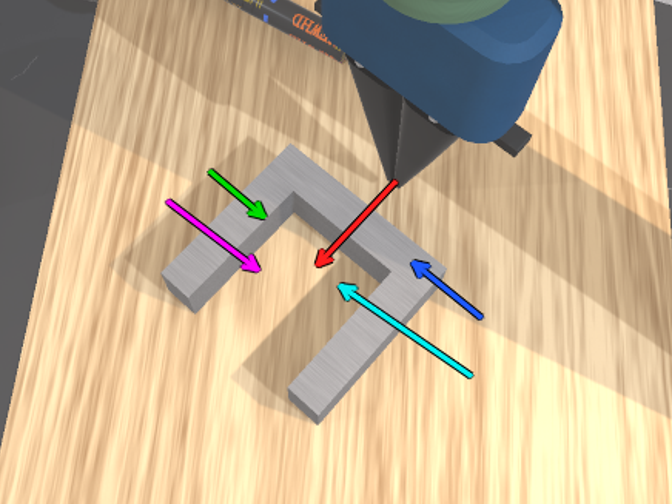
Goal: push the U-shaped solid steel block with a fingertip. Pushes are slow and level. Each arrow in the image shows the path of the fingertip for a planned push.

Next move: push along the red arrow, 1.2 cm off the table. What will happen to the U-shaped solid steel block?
It slides along with almost no turn.
